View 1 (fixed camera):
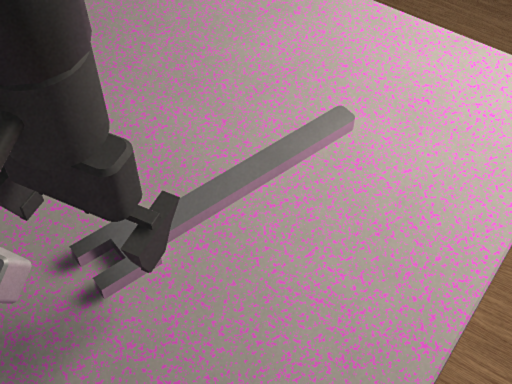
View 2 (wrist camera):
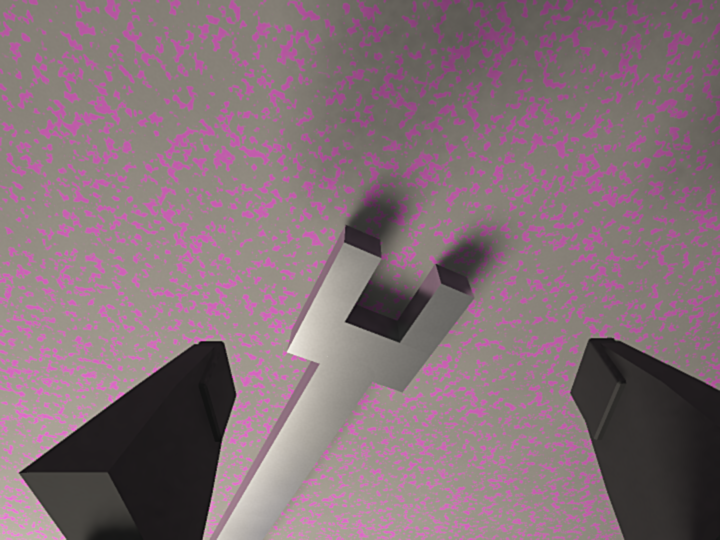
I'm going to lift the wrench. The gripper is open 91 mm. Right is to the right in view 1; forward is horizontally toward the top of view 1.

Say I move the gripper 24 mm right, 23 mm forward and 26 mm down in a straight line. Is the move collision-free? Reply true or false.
true
